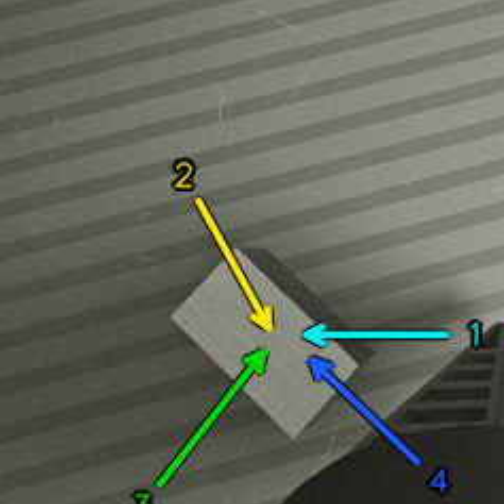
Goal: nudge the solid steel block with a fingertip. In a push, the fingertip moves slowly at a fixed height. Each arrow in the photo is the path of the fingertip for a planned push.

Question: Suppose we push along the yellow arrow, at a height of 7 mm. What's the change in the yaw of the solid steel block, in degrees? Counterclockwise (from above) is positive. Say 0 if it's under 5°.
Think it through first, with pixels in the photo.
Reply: The push goes from (198, 200) to (268, 327).
In the photo, it goes mostly down.
The center of mass is at (278, 335).
The push's line passes through the center of mass.
Pushing down, through the center of mass, slides it with almost no turn.
Answer: 0
